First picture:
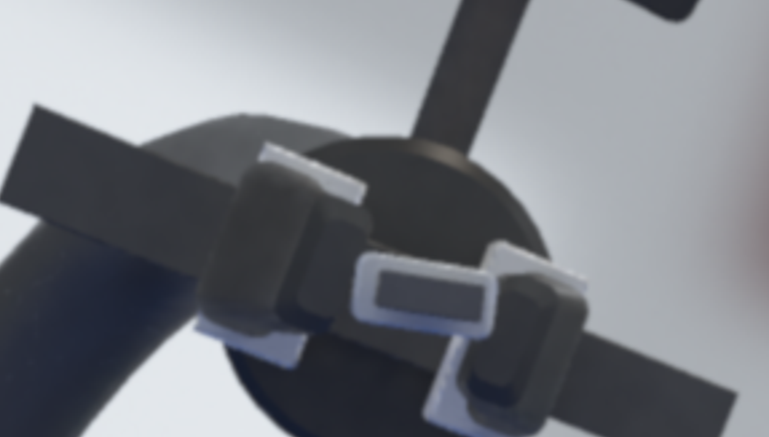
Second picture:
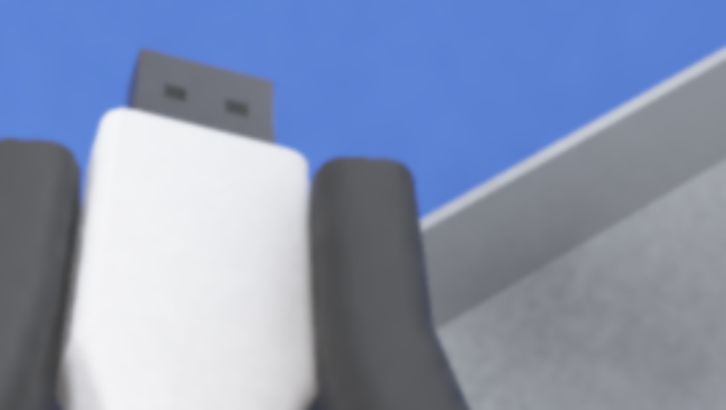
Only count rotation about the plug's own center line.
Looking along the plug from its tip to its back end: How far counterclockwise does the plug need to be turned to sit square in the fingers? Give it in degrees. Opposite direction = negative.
-13.4
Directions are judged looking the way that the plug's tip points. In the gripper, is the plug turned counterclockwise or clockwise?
Clockwise
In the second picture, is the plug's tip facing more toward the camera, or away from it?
Away
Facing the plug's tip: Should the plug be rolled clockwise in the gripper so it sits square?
Yes
